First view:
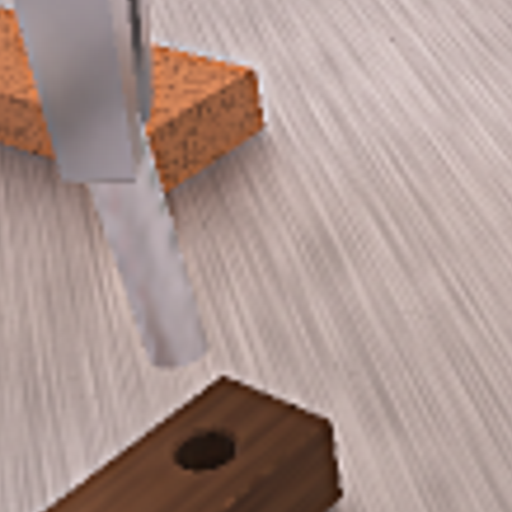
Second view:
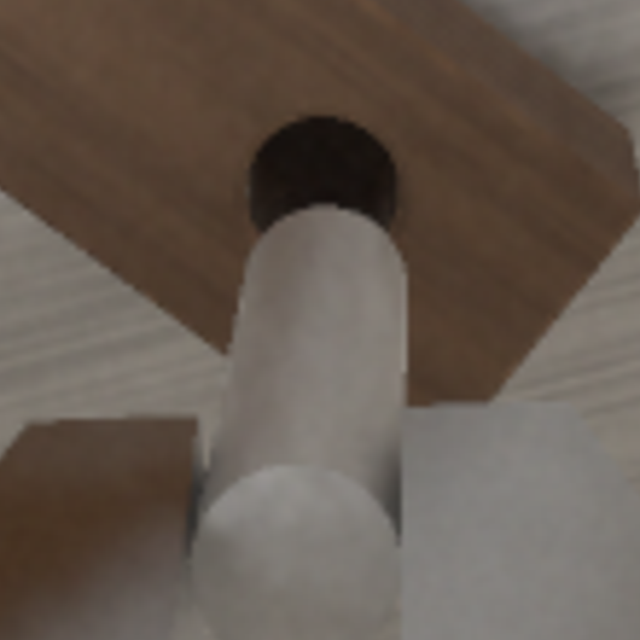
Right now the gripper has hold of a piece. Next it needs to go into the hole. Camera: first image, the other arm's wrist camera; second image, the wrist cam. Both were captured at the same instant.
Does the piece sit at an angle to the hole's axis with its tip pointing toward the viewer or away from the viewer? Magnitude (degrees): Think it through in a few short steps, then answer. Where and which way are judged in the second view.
If it were straight, the piece would be seen about 20° from end-on
It's seen about 16° from end-on
Its tail end leans 20 - 16 = 4° toward the viewer, so its tip points away from the viewer
So: away, 4°
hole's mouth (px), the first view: [205, 448]
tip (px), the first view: [178, 350]
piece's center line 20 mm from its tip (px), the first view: [132, 208]
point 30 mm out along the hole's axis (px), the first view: [157, 251]
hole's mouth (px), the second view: [322, 194]
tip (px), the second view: [325, 287]
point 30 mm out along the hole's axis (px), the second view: [303, 412]
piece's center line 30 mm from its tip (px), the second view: [302, 506]
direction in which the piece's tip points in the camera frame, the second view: [-0.01, -0.05, 1.00]
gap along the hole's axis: 15.6 mm
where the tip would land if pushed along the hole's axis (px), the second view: [333, 186]
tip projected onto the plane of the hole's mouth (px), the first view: [201, 445]

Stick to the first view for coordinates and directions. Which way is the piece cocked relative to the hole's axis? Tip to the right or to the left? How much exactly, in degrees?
right, 4°

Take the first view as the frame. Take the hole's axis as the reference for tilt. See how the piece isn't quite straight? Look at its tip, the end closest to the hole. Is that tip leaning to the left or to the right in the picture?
Right
